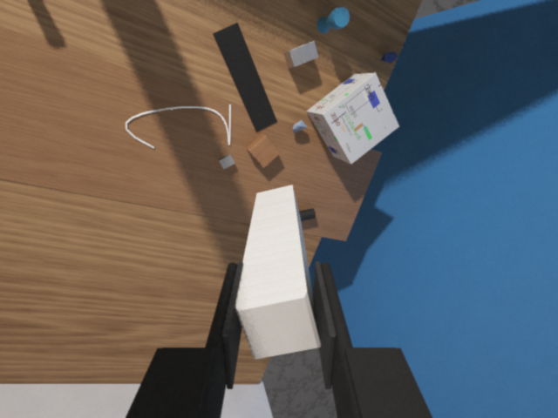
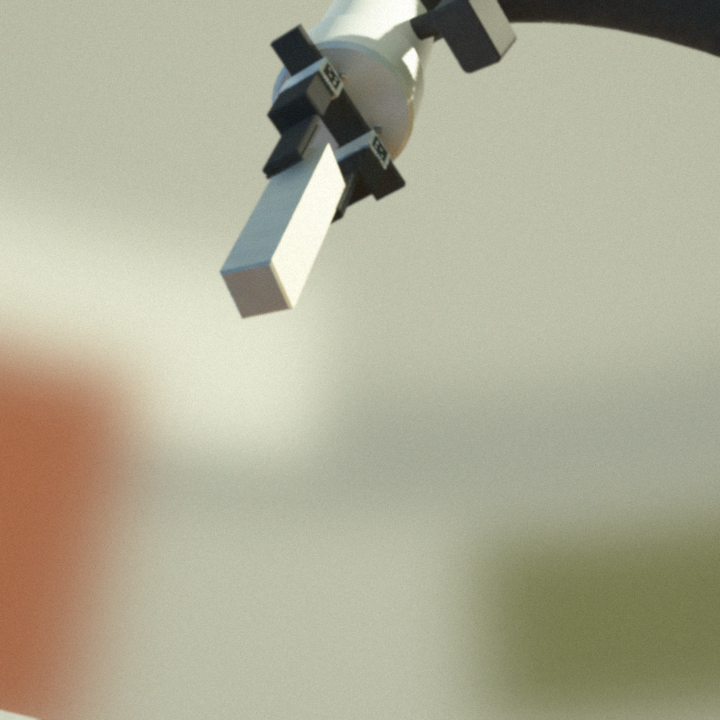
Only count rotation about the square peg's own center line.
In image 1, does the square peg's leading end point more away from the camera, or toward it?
away

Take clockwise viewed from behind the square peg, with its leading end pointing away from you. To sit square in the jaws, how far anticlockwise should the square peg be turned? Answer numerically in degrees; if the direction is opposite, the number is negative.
-14

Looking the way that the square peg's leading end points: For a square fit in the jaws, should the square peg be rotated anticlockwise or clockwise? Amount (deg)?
14° clockwise
